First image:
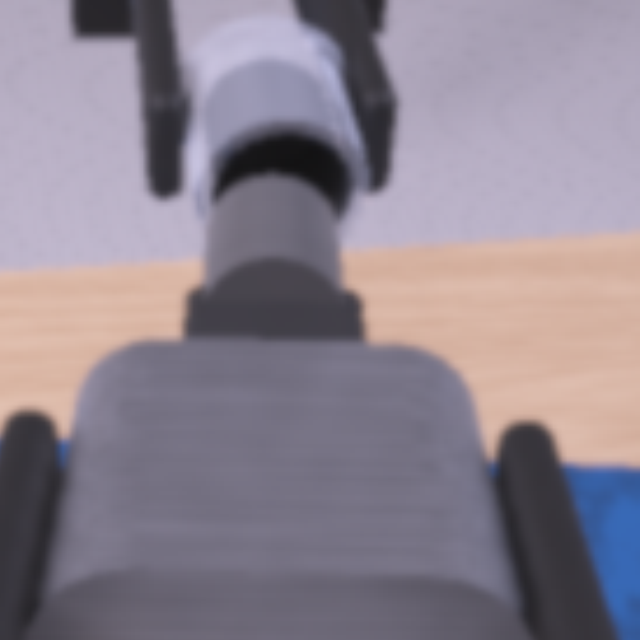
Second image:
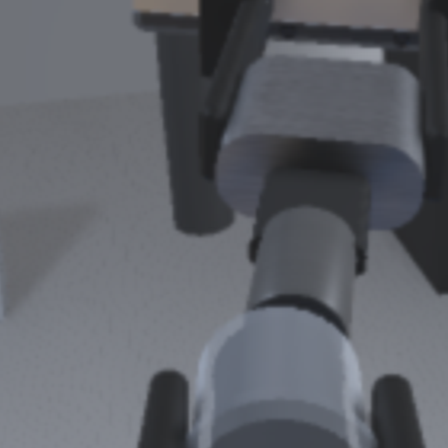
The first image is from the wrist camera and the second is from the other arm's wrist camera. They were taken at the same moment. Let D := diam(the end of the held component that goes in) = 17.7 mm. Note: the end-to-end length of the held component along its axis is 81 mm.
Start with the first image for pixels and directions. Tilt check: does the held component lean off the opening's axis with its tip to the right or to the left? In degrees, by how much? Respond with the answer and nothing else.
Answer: 5 degrees right

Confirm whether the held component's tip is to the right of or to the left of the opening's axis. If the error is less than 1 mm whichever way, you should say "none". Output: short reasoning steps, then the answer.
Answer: Tip at (272, 234), opening at (282, 192)
Gap along the axis ≈ 10.8 mm
Pushed straight in, it lands at (262, 187)
Its miss has a component of 18.4 px to the left
Scale that way ≈ 7.14 px/mm
Offset = 18.4 / 7.14 = 2.6 mm
Answer: left

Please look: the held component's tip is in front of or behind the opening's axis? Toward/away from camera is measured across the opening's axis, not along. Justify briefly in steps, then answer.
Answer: The first image: tip at (272, 234), opening at (282, 192)
The second image: tip at (295, 334), opening at (278, 377)
Let g be the gap along the axis, d the offset away from the first image's camera, and s the offset to the right in the first image
s ≈ -2.6 mm
In the first image it looks 5.1 mm out along the axis: 0.6 g + 0.8 d + 0.01 s = 5.1
In the second image it looks 6.7 mm out along the axis: 0.55 g - 0.81 d + 0.21 s = 6.7
Solving: g = 10.7 mm, d = -1.7 mm
Answer: in front

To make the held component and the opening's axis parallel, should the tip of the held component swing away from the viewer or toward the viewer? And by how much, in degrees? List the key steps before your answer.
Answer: Tip at (272, 234)
50 mm back along its center line: (275, 456)
If it were straight, that would be at (330, 528)
The difference has a component of 72.4 px toward the viewer
At about 6.96 px/mm, that's 72.4 / 6.96 = 10.4 mm
Its back end leans asin(10.4 / 50) = 12° that way, so its tip points away from the viewer
Answer: 12 degrees toward
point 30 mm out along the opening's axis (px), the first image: (314, 336)
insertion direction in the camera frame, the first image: [-0.10, -0.47, 0.88]
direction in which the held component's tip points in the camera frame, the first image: [0.02, -0.29, 0.96]
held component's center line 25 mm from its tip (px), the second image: (309, 242)
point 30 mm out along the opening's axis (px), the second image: (276, 282)
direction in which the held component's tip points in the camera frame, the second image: [-0.15, 0.47, -0.87]
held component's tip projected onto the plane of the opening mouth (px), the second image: (297, 371)

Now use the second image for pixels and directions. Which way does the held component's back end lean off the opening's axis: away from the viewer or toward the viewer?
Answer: toward

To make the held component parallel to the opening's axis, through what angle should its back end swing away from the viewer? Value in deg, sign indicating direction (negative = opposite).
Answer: 10
